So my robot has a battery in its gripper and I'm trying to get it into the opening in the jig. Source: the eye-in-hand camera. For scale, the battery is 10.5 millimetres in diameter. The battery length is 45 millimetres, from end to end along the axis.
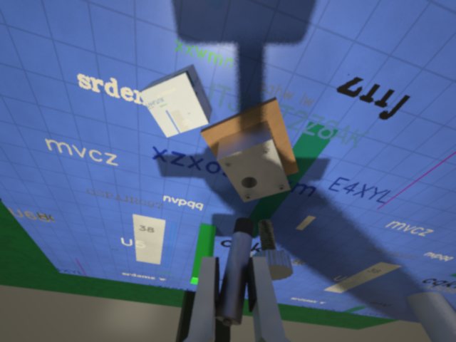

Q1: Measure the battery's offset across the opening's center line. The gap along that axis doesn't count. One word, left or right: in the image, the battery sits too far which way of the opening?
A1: left
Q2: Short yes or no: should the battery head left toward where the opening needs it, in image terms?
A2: No
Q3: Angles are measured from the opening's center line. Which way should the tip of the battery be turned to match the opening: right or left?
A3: Left
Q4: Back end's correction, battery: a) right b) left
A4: a
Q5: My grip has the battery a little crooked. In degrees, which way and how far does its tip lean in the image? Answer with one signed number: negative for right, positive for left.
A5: -10.8°
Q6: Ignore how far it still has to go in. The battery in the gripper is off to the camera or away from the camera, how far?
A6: To the camera, 1.8 mm.
